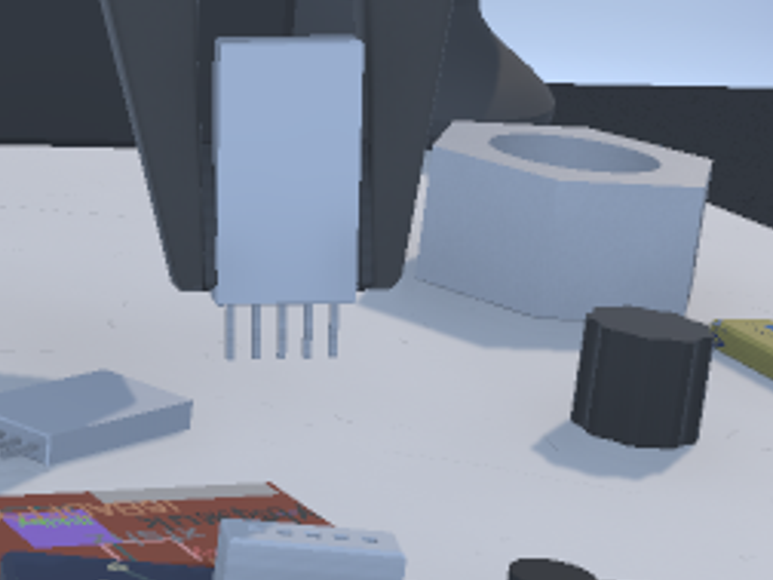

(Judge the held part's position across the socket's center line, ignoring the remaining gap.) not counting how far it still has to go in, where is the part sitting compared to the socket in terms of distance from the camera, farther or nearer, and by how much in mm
farther, 25 mm

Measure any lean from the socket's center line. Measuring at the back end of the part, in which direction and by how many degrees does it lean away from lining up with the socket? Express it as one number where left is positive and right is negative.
+6°

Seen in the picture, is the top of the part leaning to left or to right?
left

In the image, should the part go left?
No

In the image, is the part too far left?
Yes

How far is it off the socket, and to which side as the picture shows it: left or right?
5 mm to the left
